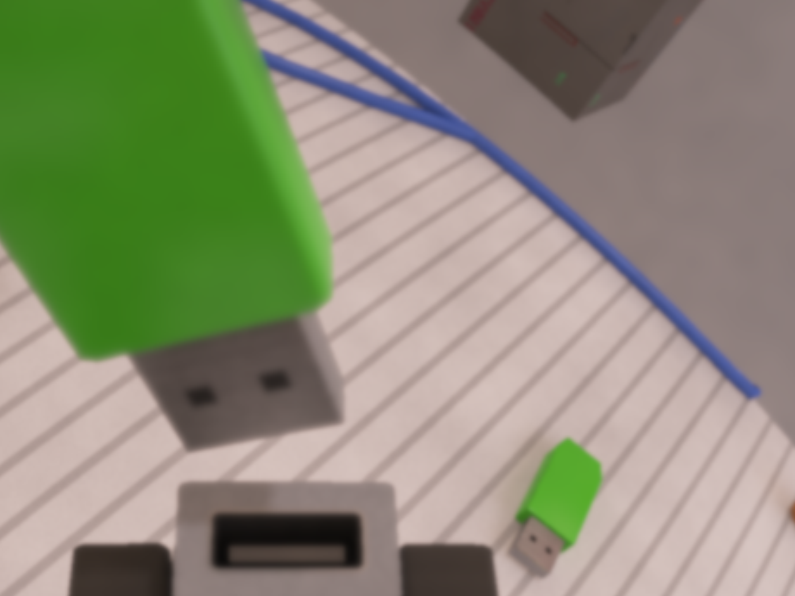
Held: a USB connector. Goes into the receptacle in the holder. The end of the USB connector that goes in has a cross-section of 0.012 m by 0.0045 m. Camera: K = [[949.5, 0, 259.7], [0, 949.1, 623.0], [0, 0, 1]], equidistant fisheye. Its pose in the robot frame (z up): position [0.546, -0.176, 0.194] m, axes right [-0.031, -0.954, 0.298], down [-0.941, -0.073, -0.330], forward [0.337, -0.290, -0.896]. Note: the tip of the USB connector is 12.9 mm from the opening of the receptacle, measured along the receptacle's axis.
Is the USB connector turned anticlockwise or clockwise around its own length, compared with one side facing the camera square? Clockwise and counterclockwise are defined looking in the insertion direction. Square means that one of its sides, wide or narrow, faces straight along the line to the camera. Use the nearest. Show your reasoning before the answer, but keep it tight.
Across its tip, its midline runs from (190, 432) to (345, 402)
Square to the camera, that would run from (192, 454) to (339, 381)
So it's rolled about 21° clockwise
Final answer: clockwise

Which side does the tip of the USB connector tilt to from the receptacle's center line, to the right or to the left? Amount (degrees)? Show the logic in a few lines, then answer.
Tip at (265, 417)
30 mm back along its center line: (85, 70)
If it were straight, that would be at (269, 91)
The difference has a component of 195.8 px to the left
At about 19.87 px/mm, that's 195.8 / 19.87 = 9.9 mm
Its back end leans asin(9.9 / 30) = 19° that way, so its tip points to the right
Final answer: 19° right

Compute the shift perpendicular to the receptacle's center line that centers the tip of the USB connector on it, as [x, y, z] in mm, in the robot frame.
[-4.1, -1.6, 0.5]

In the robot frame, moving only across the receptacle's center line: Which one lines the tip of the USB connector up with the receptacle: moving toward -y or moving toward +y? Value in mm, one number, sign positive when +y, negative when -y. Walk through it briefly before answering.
Move to the right ≈ 2.0 mm, along [-0.07, -0.95, 0.30]
Move away from the viewer ≈ -4.0 mm, along [1.00, -0.07, 0.02]
y: 2.0 × -0.95 + -4.0 × -0.07 = -1.6 mm
Final answer: -1.6

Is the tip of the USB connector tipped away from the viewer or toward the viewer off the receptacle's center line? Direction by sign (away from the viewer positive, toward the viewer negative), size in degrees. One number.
-9

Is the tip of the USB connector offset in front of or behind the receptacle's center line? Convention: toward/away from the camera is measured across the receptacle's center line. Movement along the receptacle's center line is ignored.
behind

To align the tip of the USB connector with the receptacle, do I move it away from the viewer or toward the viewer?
toward

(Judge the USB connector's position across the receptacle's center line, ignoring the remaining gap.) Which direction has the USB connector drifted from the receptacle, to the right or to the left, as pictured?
It has drifted to the left.

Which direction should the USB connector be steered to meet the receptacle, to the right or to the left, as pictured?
It should be steered to the right.

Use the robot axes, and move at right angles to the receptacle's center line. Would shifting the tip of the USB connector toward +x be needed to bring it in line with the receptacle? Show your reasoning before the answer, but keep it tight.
Move to the right ≈ 2.0 mm, along [-0.07, -0.95, 0.30]
Move away from the viewer ≈ -4.0 mm, along [1.00, -0.07, 0.02]
x: 2.0 × -0.07 + -4.0 × 1.0 = -4.1 mm
Final answer: no

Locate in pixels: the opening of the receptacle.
(287, 540)

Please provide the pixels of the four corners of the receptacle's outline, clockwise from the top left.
(211, 512), (361, 512), (364, 569), (210, 569)

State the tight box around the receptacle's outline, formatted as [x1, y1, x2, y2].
[210, 512, 364, 569]

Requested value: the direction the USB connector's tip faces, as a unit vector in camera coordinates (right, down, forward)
[0.32, 0.47, 0.82]

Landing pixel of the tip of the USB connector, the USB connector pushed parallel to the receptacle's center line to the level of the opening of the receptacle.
(265, 497)

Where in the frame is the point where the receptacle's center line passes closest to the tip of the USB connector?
(292, 465)

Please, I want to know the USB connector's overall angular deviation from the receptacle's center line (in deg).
21
